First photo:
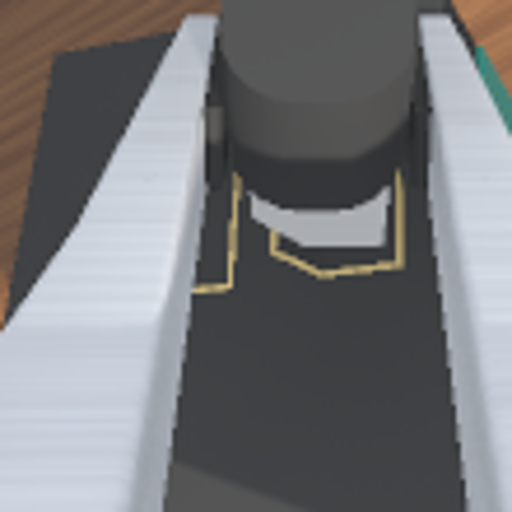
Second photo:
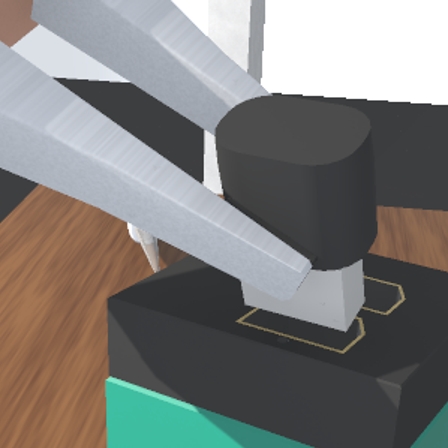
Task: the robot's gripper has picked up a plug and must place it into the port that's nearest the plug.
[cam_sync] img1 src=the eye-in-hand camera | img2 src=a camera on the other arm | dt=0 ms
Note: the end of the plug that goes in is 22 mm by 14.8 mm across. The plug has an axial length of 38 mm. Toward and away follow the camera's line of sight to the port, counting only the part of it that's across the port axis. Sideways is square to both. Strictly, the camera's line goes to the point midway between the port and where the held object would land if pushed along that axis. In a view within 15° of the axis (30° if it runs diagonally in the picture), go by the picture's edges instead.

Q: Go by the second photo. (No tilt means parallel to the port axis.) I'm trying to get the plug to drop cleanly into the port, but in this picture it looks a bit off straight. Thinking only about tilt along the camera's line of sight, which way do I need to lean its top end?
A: Away from the camera
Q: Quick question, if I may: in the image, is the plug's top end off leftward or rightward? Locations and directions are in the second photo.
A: It is off 9° leftward.
